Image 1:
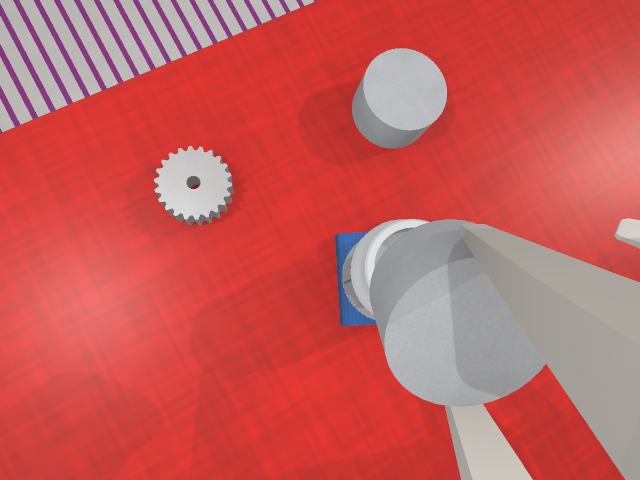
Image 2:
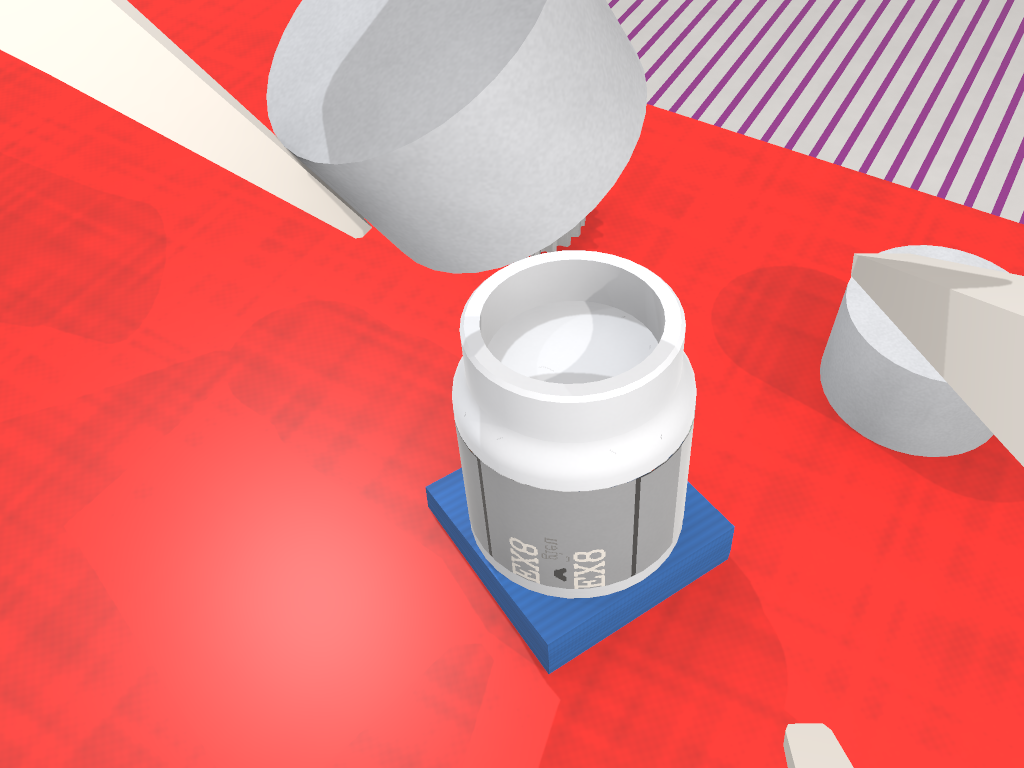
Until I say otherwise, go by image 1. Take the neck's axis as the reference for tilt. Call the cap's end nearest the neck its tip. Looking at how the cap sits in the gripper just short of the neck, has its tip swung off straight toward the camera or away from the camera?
Its tip has swung 8° away from the camera.
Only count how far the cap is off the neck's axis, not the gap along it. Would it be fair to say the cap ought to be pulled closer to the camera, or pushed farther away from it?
pushed
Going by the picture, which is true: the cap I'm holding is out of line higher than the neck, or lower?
lower
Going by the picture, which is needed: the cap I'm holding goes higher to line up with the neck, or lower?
higher
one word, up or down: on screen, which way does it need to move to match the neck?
up
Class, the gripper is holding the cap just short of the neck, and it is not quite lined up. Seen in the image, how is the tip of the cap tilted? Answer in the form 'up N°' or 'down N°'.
up 29°
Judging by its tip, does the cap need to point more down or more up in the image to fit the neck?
down
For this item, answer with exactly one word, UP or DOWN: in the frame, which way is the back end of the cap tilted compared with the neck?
DOWN
